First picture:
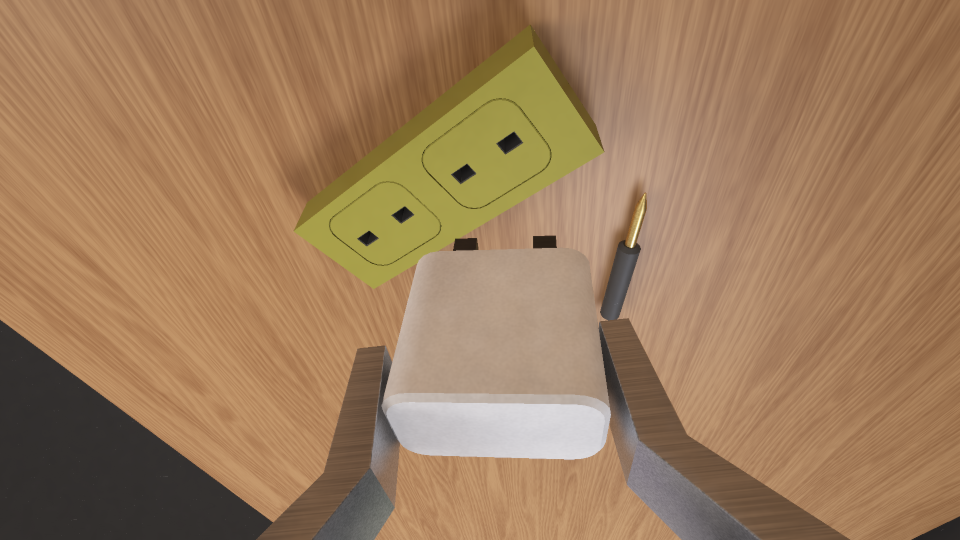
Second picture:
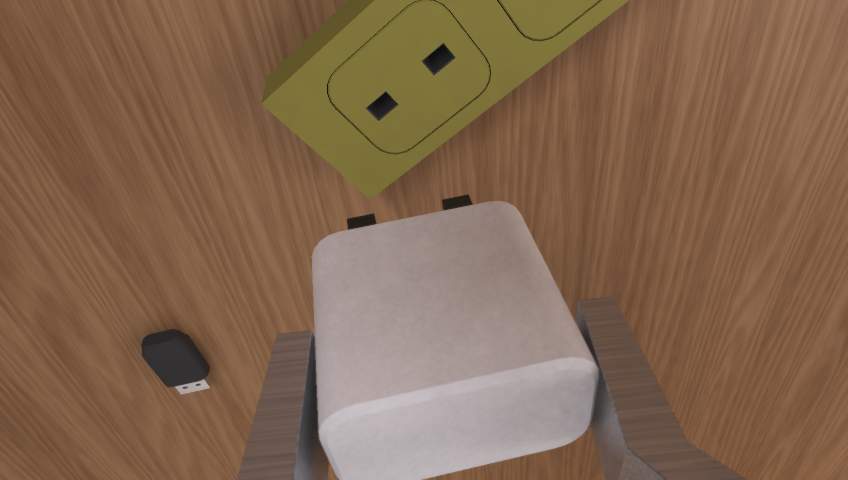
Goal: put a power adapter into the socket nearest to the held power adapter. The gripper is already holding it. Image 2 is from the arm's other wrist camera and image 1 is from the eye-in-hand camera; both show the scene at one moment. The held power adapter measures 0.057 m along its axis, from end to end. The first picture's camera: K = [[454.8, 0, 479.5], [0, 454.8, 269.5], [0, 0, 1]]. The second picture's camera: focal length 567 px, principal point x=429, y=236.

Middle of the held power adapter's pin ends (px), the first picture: x=505, y=241
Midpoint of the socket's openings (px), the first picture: x=486, y=159
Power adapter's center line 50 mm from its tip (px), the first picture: x=496, y=399
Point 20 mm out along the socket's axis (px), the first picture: x=485, y=190
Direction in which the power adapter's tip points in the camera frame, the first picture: [0.07, -0.70, 0.71]
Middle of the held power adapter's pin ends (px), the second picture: x=408, y=211
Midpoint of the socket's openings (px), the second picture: x=409, y=83
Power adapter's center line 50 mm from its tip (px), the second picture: x=456, y=394
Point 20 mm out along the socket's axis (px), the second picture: x=417, y=113
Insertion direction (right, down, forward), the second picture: [-0.13, -0.62, 0.77]
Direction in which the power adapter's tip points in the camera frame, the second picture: [-0.18, -0.63, 0.75]
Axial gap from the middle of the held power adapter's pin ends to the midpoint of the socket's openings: 54.5 mm
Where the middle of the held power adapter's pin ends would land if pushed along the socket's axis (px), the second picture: x=390, y=106
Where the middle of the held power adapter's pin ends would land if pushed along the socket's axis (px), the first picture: x=502, y=142
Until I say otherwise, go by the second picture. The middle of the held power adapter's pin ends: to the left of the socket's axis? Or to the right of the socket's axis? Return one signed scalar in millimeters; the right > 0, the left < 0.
-7.2
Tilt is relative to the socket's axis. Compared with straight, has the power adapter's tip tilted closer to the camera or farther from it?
Closer to the camera.
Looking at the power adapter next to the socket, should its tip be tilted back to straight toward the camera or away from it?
Its tip should be tilted back away from the camera.
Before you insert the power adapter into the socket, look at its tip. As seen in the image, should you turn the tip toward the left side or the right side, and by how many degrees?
The right side, 3 degrees
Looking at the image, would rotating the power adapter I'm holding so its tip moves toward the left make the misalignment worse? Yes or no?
Yes
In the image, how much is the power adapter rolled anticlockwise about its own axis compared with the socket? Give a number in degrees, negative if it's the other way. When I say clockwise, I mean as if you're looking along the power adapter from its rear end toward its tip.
-32
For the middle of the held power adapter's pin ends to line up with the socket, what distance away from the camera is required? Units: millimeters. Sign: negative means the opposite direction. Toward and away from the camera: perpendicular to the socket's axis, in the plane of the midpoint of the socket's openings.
-6.1
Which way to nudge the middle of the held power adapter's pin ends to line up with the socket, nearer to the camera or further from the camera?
Nearer
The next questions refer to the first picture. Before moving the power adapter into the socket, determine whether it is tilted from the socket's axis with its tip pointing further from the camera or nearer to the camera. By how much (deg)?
Further, 1°
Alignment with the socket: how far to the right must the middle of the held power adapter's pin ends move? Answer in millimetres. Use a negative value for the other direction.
-6.3
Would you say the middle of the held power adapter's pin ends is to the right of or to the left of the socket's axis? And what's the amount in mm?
Right, 6.3 mm
